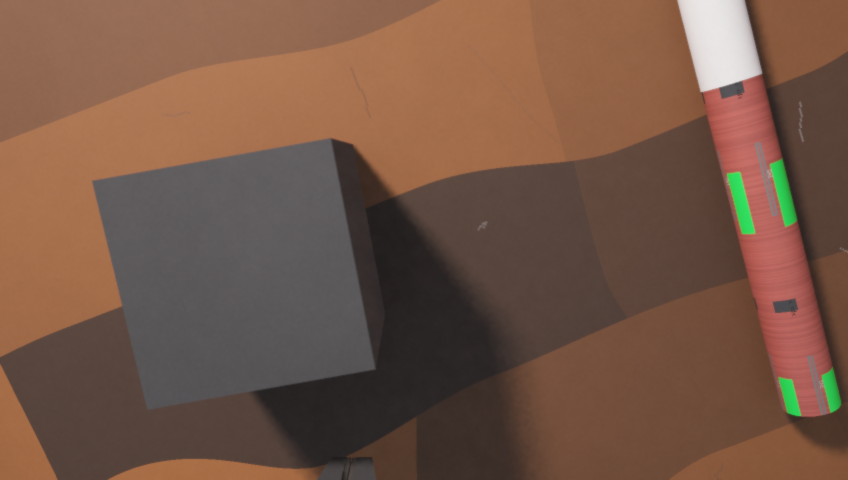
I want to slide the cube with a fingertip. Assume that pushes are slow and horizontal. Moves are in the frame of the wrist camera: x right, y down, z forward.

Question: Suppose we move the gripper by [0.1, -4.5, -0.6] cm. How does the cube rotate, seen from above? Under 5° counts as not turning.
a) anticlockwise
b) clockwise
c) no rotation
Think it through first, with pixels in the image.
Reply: The push goes from [352, 467] to [352, 306].
In the image, it goes mostly up.
The center of mass is at [264, 258].
The push's line passes right of the center of mass.
Pushing up, right of the center of mass, turns it counterclockwise.
Answer: a
